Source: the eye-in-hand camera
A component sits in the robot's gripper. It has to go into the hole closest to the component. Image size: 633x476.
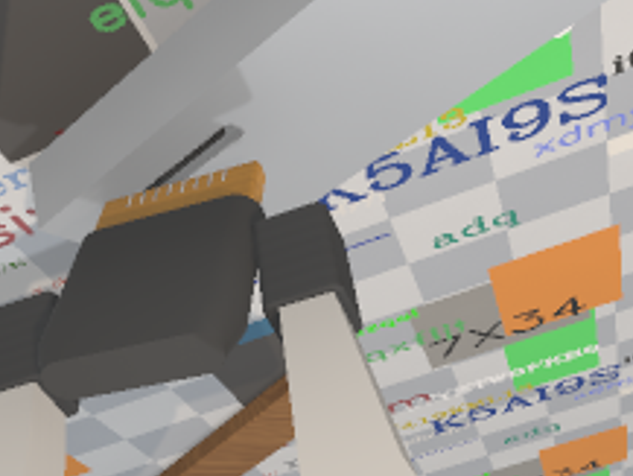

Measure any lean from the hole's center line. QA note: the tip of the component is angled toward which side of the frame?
Right
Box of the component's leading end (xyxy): [103, 158, 267, 220]
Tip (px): [183, 190]
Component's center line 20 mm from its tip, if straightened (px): [209, 296]
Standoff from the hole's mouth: 4.2 mm
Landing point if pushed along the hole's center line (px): [178, 170]
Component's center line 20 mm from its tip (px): [161, 263]
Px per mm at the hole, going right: 6.0

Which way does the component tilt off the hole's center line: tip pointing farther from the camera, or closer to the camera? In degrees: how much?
25.9° farther

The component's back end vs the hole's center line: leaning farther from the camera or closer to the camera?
Closer

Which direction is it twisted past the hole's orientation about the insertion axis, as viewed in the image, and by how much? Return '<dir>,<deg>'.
clockwise,23.5

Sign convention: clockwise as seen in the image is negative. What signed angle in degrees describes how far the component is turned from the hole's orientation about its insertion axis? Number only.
-23.5
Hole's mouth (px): [177, 174]
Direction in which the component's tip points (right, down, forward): [0.21, -0.51, 0.83]
